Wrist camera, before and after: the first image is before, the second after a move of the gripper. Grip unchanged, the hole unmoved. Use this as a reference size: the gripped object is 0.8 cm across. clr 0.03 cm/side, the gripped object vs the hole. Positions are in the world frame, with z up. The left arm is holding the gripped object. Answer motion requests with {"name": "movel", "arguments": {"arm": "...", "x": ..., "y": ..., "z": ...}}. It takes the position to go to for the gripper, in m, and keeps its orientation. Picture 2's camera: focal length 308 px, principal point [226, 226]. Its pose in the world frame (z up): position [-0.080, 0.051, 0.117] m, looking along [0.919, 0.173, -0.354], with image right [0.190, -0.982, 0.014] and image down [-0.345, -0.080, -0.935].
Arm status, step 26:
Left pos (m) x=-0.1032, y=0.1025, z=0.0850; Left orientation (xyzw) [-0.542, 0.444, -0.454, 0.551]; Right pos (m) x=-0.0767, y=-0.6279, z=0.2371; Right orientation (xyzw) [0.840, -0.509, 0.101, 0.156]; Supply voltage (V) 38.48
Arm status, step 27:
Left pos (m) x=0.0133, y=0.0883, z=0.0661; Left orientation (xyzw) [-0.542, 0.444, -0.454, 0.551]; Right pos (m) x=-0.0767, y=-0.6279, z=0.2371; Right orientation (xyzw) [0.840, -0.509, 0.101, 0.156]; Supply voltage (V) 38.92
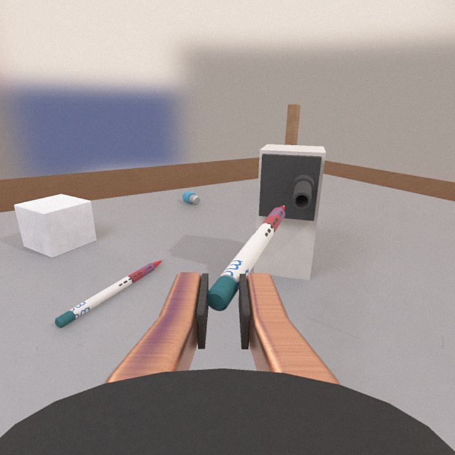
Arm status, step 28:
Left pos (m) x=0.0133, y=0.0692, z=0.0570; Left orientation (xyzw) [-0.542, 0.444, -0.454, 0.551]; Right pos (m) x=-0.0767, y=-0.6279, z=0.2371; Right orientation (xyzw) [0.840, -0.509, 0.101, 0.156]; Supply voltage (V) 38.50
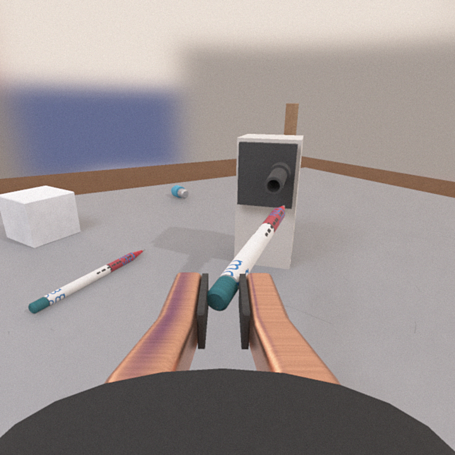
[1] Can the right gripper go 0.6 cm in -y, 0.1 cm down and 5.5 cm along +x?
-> {"name": "movel", "arguments": {"arm": "right", "x": -0.0217, "y": -0.6339, "z": 0.2361}}
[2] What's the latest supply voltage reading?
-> 38.50 V
